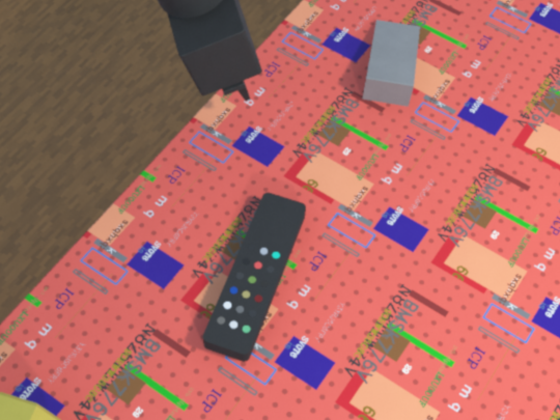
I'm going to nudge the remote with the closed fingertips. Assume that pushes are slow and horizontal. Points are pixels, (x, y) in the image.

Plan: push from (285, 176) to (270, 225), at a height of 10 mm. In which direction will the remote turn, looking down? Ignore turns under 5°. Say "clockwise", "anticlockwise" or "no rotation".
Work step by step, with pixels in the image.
In the image, it goes mostly down.
The center of mass is at (256, 273).
The push's line passes through the center of mass.
Pushing down, through the center of mass, slides it with almost no turn.
Answer: no rotation
